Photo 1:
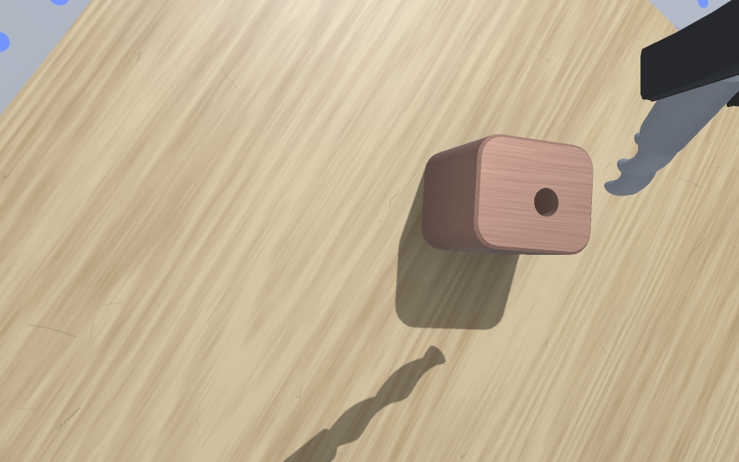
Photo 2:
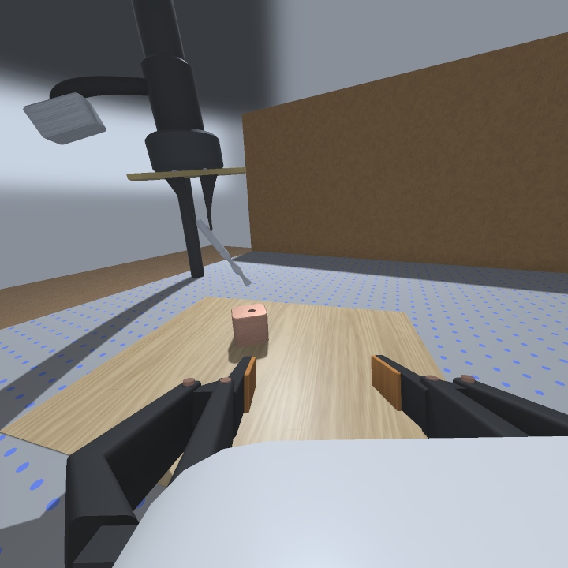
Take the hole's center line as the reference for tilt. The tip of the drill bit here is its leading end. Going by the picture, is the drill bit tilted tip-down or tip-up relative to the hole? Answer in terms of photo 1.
tip-down
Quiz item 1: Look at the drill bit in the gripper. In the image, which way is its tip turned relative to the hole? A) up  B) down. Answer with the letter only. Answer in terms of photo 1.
B
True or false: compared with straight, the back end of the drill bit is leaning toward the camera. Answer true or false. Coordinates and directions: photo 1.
true
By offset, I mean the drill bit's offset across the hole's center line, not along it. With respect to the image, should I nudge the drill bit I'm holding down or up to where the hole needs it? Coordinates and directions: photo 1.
down
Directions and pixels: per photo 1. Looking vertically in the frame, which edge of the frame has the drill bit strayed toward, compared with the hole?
The top edge
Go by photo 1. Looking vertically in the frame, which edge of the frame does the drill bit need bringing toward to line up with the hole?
The bottom edge
